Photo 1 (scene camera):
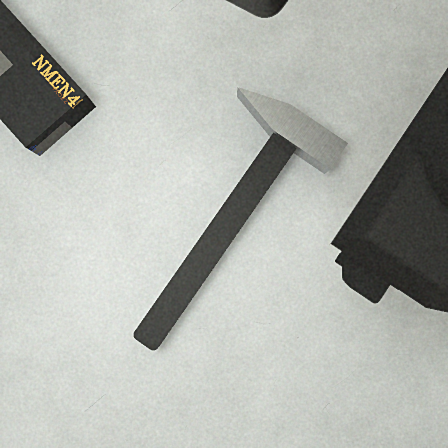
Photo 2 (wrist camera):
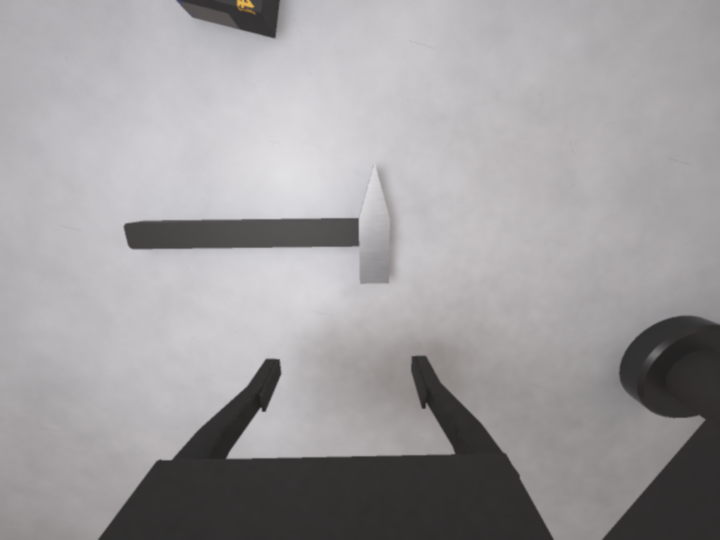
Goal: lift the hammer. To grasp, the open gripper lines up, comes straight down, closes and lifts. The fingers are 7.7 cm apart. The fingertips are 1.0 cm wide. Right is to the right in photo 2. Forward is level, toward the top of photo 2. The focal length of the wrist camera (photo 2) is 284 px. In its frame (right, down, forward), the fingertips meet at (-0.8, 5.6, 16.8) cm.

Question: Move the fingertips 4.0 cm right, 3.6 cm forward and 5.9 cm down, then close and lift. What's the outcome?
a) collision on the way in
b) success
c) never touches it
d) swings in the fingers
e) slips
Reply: b

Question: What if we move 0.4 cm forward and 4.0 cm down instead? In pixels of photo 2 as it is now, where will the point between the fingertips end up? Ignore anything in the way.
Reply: (348, 327)

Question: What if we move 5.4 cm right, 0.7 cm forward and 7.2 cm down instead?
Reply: (415, 305)

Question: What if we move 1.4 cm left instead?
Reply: (321, 364)

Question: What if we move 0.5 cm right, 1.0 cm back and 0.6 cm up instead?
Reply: (355, 386)

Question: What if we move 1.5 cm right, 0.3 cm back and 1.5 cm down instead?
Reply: (370, 354)

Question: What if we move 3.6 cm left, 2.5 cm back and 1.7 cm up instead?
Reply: (280, 422)

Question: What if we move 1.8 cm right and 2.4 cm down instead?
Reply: (374, 343)

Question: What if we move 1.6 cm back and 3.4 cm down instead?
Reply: (348, 355)
